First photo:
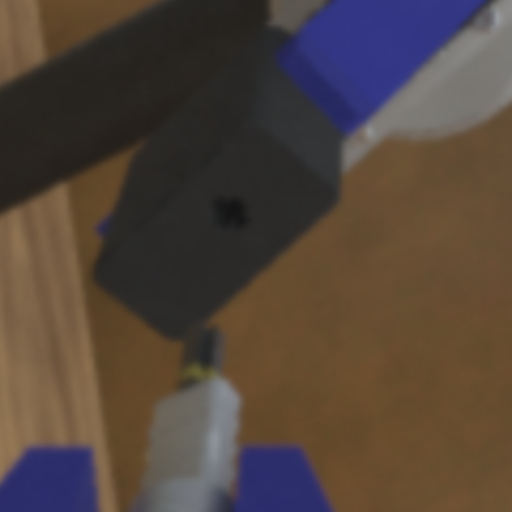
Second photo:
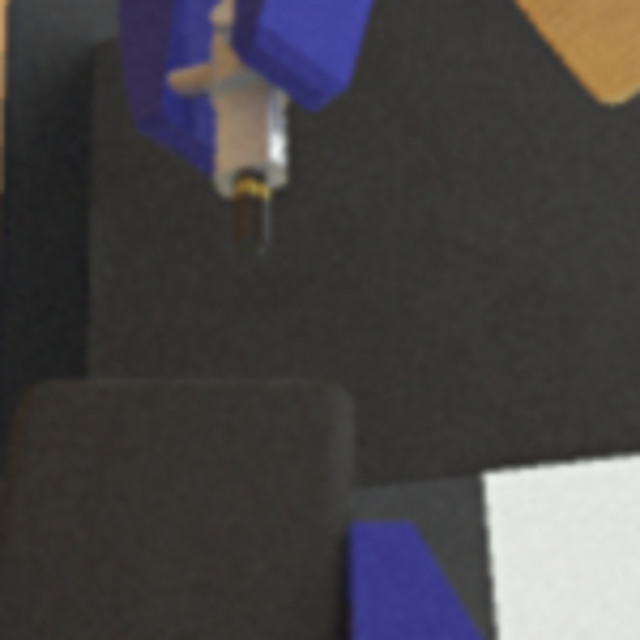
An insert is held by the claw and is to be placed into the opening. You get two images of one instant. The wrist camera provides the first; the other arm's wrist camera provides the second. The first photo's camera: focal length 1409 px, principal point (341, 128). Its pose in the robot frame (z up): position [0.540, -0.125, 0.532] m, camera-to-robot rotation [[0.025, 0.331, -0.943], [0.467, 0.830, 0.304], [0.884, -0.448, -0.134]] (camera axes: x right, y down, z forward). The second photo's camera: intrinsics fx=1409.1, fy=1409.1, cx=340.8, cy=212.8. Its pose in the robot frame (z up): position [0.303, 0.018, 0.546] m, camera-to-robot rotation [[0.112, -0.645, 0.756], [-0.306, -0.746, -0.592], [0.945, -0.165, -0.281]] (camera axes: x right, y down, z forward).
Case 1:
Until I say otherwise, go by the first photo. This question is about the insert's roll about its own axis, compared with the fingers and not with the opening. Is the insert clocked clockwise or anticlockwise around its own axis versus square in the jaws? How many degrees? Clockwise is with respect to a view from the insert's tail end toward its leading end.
Can't tell exactly from this view: somewhere between 21 degrees anticlockwise and 51 degrees anticlockwise. I'd look again from closer, or from another side.

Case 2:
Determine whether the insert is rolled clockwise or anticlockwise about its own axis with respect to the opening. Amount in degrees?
Hard to tell from this view: probably between 21 degrees clockwise and 9 degrees anticlockwise. I'd look again from closer, or from another side.

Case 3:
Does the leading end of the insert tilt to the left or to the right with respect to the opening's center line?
left

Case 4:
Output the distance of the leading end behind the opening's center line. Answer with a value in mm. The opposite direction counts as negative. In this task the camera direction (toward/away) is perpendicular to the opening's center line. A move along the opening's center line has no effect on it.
-1.1

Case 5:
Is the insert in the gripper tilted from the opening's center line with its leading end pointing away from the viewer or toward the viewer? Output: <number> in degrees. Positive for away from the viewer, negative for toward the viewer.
-5

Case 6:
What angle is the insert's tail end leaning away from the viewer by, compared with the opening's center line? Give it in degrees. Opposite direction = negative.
5

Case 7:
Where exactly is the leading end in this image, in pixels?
(204, 336)

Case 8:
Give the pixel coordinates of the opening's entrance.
(229, 214)

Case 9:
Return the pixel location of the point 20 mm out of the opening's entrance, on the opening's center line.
(210, 310)

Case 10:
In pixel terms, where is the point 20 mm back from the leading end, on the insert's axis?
(186, 486)

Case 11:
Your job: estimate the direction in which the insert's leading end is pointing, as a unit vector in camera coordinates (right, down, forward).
[-0.01, -0.52, 0.86]

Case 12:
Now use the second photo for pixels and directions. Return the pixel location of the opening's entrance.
(228, 435)

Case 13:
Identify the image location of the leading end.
(250, 245)

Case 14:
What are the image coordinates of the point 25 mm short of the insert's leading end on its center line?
(249, 88)

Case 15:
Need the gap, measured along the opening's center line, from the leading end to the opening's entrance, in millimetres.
26.5 mm

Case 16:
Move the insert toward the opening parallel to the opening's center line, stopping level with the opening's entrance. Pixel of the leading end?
(237, 439)

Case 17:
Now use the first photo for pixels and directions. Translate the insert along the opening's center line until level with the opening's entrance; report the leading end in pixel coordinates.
(229, 206)
